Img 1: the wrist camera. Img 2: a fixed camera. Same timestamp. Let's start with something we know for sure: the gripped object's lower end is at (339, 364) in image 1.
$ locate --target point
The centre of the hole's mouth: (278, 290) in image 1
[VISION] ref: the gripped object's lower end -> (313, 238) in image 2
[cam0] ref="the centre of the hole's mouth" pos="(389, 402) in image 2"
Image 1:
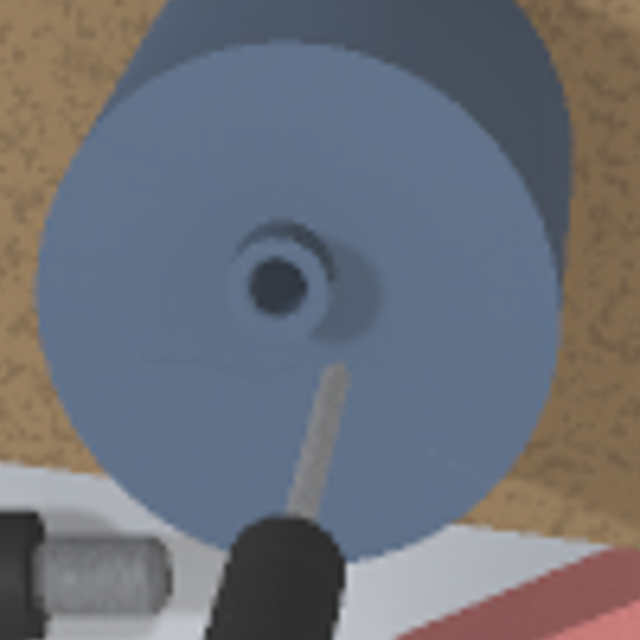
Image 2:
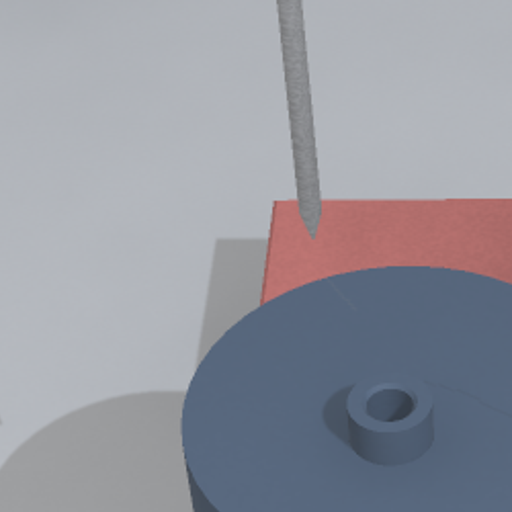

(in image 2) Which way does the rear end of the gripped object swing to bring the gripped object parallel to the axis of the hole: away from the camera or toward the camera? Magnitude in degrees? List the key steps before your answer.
Tip at (313, 238)
20 mm back along its center line: (294, 57)
If it were straight, that would be at (296, 56)
The difference has a component of 0.2 px toward the camera
At about 6.77 px/mm, that's 0.2 / 6.77 = 0.0 mm
Its rear end leans asin(0.0 / 20) = 0° that way
Answer: 0 degrees
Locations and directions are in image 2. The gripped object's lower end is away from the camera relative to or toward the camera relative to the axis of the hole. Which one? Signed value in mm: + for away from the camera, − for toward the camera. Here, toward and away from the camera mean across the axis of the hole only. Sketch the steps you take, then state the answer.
Image 2: tip at (313, 238), hole at (389, 402)
Image 1: tip at (339, 364), hole at (278, 290)
Let g be the gap along the axis, d the offset away from image 2's camera, and s the offset to the right in image 2
s ≈ -5.9 mm
In image 2 it looks 15.4 mm out along the axis: 0.72 g + 0.7 d + 0.01 s = 15.4
In image 1 it looks 6.1 mm across the axis (right is positive): 0.79 d - 0.62 s = 6.1
Solving: g = 18.5 mm, d = 3.1 mm
Answer: 3.1
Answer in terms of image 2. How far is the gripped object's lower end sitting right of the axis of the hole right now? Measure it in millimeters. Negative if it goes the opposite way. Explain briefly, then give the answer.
Tip at (313, 238), hole at (389, 402)
Gap along the axis ≈ 18.7 mm
Pushed straight in, it lands at (326, 385)
Its miss has a component of 61.2 px left
Scale that way ≈ 10.31 px/mm
Offset = 61.2 / 10.31 = 5.9 mm
Answer: -5.9
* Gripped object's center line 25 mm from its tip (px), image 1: (308, 486)
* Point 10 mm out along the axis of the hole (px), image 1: (264, 331)
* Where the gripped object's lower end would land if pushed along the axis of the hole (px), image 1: (360, 285)
